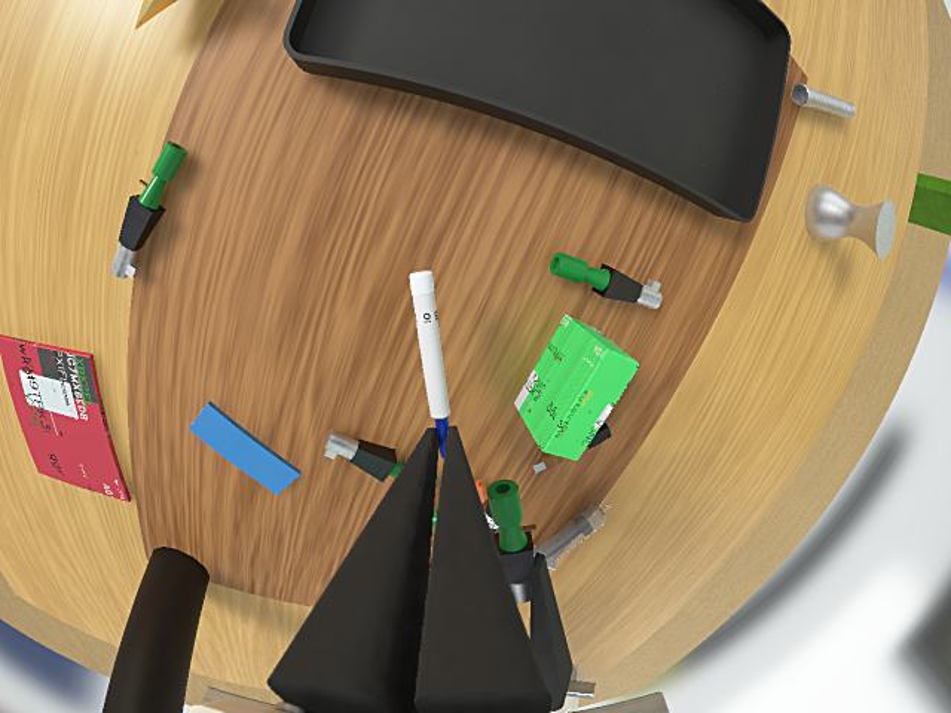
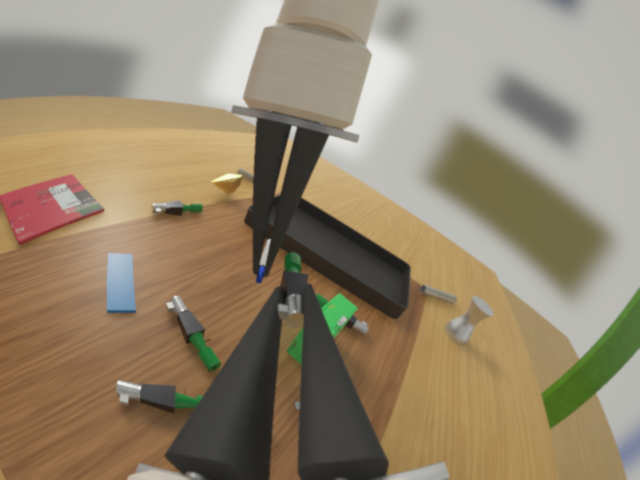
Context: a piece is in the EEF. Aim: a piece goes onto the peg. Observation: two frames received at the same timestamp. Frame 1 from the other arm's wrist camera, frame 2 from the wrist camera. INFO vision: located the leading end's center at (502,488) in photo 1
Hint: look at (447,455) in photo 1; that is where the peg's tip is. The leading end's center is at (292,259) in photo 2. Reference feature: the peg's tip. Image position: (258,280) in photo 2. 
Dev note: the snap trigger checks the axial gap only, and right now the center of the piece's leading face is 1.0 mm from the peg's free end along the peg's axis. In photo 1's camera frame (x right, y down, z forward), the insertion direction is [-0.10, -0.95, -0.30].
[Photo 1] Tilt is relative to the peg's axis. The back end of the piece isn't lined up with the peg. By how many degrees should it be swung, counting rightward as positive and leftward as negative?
-5°

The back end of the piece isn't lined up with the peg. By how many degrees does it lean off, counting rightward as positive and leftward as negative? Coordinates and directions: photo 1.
+5°

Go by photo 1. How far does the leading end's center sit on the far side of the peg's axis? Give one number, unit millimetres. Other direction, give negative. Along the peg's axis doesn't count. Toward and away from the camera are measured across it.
-27

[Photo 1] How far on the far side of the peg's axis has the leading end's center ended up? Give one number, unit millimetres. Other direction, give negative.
-27
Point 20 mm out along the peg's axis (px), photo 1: (453,491)
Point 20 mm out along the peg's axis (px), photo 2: (254,294)
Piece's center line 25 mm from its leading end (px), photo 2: (293,277)
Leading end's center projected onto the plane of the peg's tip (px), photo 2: (292,258)
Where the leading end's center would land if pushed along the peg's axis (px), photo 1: (502,486)

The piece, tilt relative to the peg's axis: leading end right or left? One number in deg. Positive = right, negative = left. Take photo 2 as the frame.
-5

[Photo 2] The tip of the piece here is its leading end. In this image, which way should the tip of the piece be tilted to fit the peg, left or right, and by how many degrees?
Right, 5 degrees
